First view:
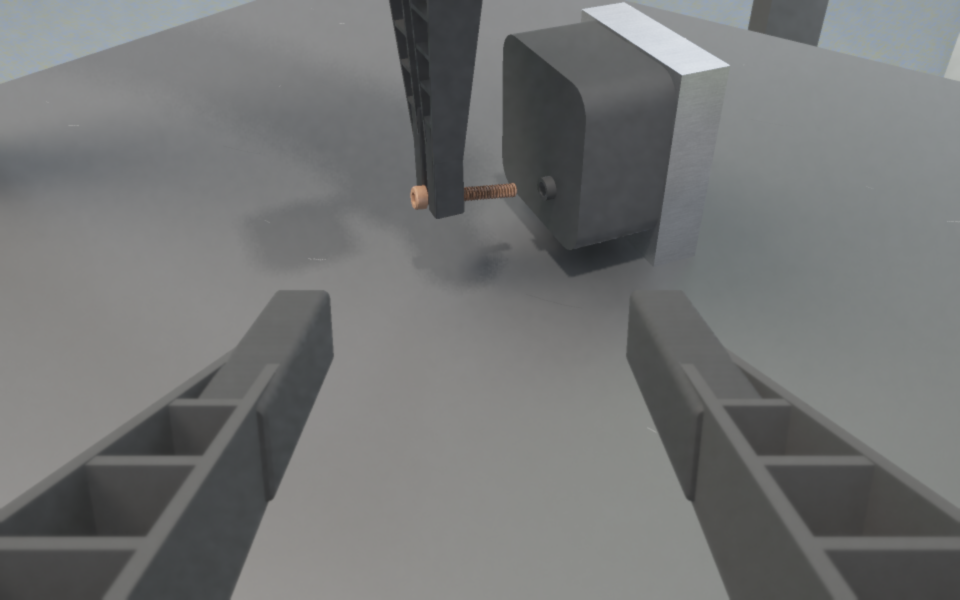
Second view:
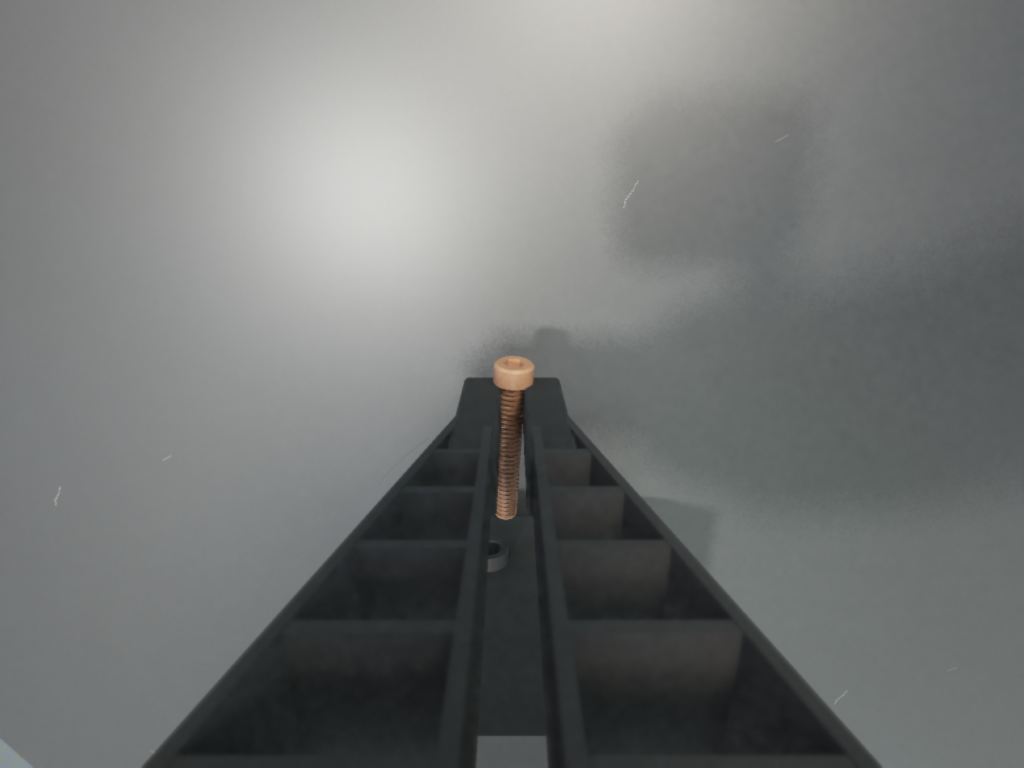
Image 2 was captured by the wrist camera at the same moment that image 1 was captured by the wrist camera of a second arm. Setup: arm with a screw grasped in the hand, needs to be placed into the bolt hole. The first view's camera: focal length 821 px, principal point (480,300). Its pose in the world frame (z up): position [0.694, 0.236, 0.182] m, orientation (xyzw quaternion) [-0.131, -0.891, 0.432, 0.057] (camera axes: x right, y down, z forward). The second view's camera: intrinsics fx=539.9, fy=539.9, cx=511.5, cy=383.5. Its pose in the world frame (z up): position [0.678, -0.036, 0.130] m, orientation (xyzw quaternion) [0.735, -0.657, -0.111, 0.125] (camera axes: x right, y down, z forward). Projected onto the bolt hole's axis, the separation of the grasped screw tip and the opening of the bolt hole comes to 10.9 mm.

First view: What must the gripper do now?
Swing the screw's tail end 8° down in the image, pivoting on its tip. Shift the screw 2.3 mm down in the image and 3.5 mm towards the camera. Then push it straight in.
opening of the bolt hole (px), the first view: (542,189)
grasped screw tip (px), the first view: (514,190)
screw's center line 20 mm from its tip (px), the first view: (468,193)
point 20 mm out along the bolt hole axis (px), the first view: (498,199)
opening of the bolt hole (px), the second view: (490,547)
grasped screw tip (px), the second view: (505,512)
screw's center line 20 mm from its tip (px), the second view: (509,448)
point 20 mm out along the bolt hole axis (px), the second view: (489,482)
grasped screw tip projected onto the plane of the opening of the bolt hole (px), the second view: (505,547)
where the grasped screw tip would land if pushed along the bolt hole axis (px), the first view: (537,184)
